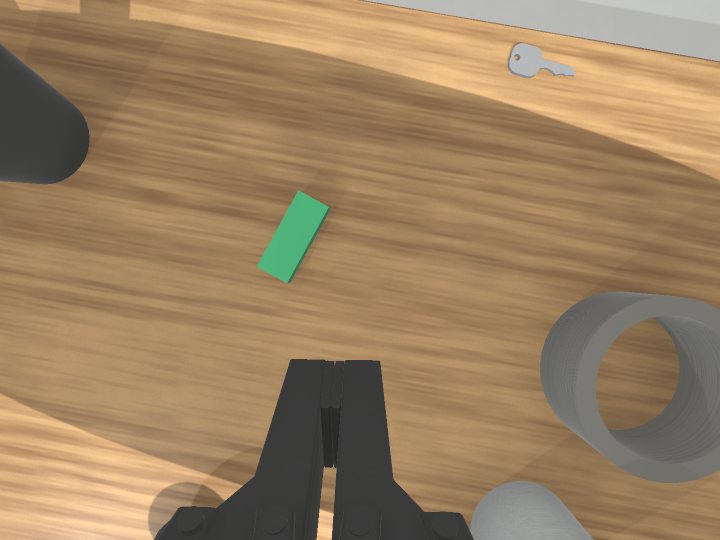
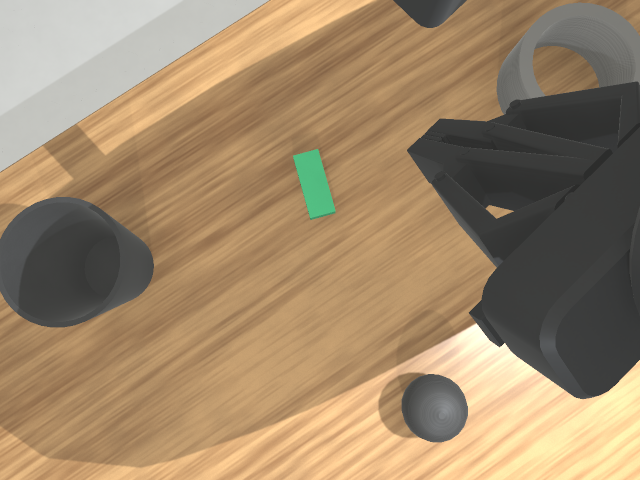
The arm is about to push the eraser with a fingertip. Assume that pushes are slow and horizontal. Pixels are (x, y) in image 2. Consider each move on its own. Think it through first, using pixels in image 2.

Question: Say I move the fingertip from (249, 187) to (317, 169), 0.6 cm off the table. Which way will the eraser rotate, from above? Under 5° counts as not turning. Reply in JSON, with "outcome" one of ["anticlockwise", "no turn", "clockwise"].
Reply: Center of mass: (314, 184)
Looking along the push, its line passes 1.1 cm left of the center of mass.
Pushing on the left turns it clockwise.
Answer: {"outcome": "clockwise"}

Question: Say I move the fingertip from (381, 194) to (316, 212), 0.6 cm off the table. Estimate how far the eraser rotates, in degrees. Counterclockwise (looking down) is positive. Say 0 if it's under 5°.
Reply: Center of mass: (314, 184)
Looking along the push, its line passes 2.2 cm left of the center of mass.
Pushing on the left turns it clockwise.
Answer: -43
